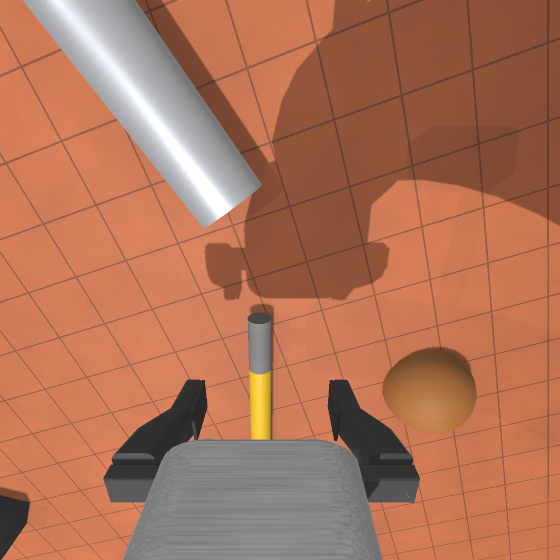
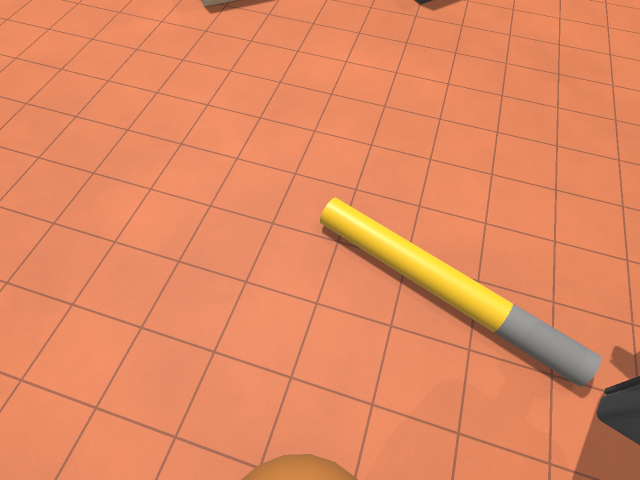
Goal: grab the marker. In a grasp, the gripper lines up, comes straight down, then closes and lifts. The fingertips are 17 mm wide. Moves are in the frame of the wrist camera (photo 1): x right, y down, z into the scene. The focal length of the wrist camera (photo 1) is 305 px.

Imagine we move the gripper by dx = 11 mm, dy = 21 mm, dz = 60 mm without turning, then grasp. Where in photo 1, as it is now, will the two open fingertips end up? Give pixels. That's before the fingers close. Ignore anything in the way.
(242, 391) and (329, 391)

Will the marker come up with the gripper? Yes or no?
No
